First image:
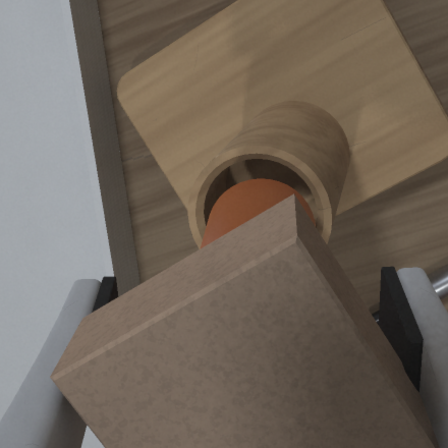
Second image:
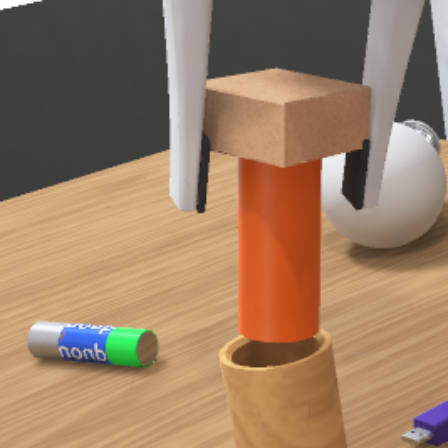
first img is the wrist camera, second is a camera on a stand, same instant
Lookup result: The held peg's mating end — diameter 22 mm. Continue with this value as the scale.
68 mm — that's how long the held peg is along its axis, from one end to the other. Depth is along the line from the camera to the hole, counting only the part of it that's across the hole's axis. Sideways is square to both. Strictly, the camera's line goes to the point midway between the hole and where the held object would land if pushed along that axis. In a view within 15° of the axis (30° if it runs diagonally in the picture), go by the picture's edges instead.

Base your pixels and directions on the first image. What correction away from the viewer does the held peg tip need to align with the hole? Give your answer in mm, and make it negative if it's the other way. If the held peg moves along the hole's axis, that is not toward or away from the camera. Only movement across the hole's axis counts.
-0.3
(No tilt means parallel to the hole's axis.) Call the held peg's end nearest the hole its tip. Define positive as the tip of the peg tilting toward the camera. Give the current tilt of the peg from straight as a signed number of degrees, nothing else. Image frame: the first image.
-4.2
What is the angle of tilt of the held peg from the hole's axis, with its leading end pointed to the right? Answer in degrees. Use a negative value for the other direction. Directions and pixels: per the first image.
-7.9
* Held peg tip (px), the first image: (261, 230)
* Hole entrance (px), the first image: (258, 217)
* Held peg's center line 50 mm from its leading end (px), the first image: (253, 349)
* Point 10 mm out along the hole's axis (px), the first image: (249, 232)
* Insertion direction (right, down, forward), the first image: [0.21, -0.29, 0.93]
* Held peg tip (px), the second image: (279, 328)
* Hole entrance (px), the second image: (275, 346)
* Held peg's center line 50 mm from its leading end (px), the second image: (279, 151)
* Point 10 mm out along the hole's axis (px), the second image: (269, 313)
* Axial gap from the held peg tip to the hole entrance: 5.3 mm
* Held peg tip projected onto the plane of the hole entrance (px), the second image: (281, 346)
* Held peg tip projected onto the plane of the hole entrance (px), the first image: (265, 222)
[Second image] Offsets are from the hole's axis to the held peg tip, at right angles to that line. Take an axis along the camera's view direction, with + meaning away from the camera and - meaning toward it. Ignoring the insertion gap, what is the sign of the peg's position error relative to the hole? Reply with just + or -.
-
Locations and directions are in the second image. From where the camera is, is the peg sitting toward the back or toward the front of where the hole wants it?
front
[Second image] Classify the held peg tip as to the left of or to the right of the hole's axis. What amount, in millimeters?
Right, 1.7 mm
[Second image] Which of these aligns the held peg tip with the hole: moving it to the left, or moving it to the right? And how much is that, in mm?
Left, 1.7 mm
